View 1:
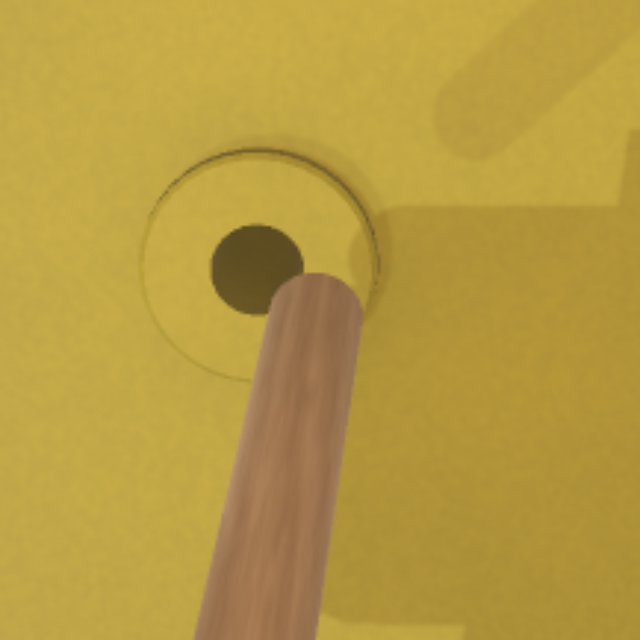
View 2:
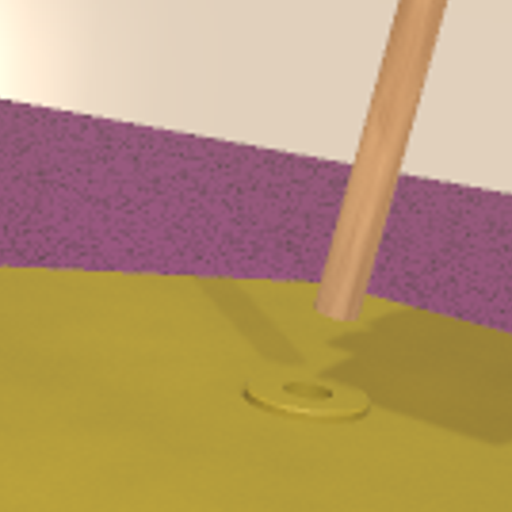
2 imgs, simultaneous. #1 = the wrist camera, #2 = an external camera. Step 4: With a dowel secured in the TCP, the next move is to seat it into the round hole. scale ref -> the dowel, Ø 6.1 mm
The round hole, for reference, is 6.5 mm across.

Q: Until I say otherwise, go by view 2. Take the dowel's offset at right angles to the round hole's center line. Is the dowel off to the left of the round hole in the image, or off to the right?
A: It's off to the right.
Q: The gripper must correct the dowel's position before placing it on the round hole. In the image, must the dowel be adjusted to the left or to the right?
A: To the left
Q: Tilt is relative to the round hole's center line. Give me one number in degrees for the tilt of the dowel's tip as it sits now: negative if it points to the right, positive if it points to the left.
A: +6°
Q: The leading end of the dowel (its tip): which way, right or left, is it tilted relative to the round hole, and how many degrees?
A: Left, 6°
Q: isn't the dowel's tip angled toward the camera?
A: no
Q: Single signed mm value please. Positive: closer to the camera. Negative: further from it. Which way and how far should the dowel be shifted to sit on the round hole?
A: 4.3
